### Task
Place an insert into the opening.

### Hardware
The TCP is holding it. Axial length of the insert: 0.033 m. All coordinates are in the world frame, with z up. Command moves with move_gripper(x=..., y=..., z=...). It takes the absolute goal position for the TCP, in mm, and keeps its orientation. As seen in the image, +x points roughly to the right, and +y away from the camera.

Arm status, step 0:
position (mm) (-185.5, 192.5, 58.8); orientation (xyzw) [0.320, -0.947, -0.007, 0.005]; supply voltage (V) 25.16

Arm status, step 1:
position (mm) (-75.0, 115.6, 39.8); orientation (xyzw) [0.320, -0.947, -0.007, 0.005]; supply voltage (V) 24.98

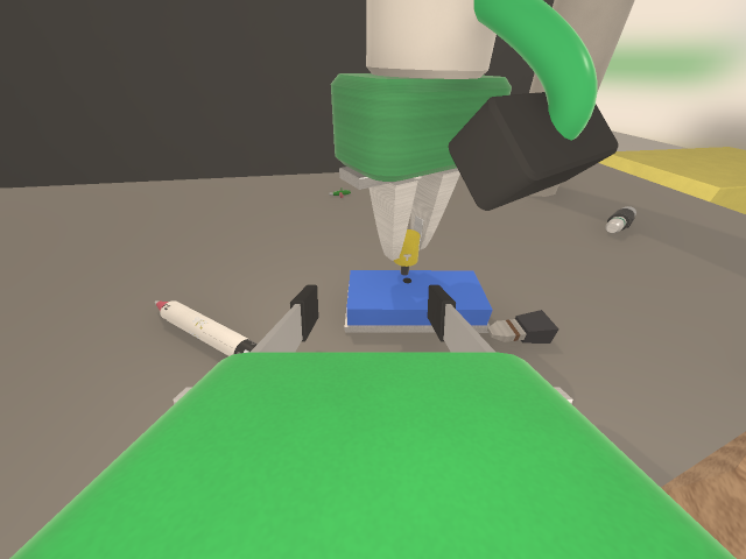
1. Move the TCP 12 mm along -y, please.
move_gripper(x=-75.0, y=103.6, z=39.8)
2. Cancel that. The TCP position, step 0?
(-185.5, 192.5, 58.8)
